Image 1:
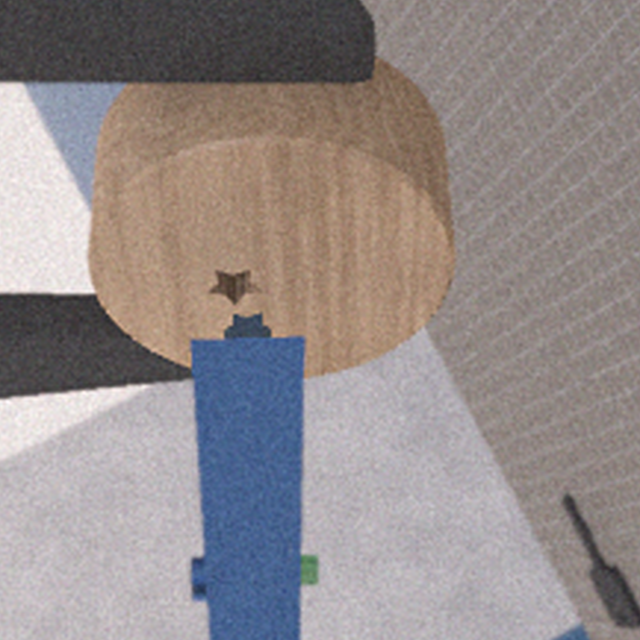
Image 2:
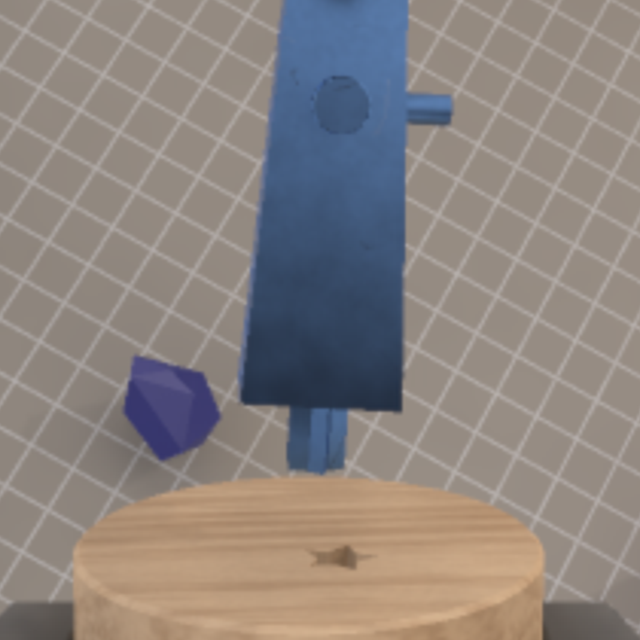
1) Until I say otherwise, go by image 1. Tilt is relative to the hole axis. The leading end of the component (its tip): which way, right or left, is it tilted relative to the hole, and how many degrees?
Left, 2°
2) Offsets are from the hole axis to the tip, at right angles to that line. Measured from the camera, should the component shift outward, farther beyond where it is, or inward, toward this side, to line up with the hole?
Outward
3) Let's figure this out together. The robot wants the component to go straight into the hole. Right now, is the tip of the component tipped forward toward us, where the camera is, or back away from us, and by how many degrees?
Forward toward us, 4 degrees.
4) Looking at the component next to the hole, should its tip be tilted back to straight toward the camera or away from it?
Its tip should be tilted back away from the camera.
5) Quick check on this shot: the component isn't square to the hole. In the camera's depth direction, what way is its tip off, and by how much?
Toward the camera, 4°
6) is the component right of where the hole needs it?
yes
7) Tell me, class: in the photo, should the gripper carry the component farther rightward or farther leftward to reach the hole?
It should carry it farther leftward.
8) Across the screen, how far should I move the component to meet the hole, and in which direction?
1.5 mm to the left
